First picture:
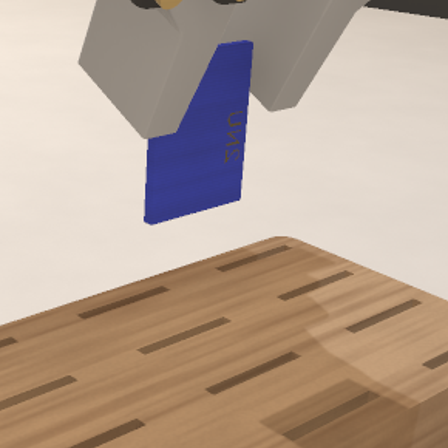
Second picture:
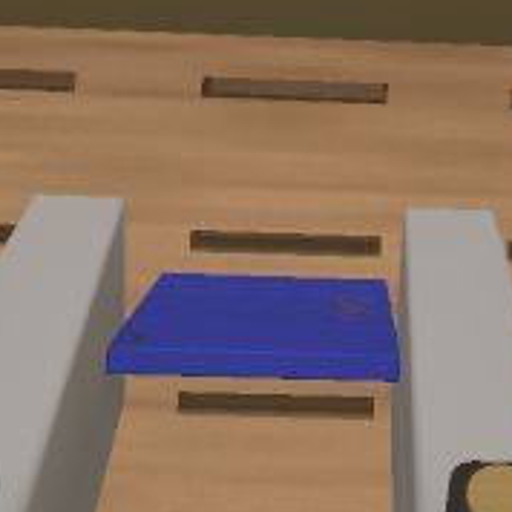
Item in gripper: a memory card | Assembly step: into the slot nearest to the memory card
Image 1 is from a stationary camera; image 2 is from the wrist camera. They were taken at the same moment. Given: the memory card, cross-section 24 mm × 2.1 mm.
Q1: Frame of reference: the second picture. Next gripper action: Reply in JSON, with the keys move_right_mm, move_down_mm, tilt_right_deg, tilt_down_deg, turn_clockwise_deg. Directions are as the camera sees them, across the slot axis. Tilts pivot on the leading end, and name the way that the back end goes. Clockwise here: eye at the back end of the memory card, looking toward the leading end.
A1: {"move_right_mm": 0.0, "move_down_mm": 0.0, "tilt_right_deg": 0, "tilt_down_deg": 0, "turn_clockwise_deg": 0}

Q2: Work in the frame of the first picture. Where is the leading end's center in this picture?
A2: x=193, y=211

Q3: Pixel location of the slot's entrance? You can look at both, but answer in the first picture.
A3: x=185, y=335

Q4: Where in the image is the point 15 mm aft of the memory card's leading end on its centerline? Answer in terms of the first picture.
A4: x=198, y=136

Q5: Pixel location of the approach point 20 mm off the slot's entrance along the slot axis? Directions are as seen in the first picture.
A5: x=191, y=244

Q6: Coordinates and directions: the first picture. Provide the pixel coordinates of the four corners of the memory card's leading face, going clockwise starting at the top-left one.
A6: x=143, y=222, x=232, y=197, x=240, y=200, x=151, y=225

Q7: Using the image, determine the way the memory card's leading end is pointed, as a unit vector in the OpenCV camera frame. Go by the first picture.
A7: [-0.04, 0.92, 0.38]

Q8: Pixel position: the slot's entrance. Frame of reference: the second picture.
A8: x=285, y=244

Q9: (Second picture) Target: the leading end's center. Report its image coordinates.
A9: x=274, y=286

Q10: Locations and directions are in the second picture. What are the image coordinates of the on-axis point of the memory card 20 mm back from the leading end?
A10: x=262, y=330

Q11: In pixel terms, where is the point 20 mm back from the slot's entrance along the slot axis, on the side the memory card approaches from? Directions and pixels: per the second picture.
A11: x=277, y=273

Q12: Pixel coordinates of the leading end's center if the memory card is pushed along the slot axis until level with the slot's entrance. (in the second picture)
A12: x=285, y=244

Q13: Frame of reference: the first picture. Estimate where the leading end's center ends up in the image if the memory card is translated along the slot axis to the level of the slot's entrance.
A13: x=185, y=335
